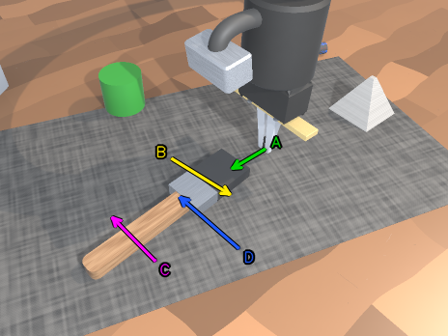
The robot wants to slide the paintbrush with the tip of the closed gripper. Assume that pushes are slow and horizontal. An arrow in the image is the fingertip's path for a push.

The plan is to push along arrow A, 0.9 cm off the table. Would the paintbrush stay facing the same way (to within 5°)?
Yes
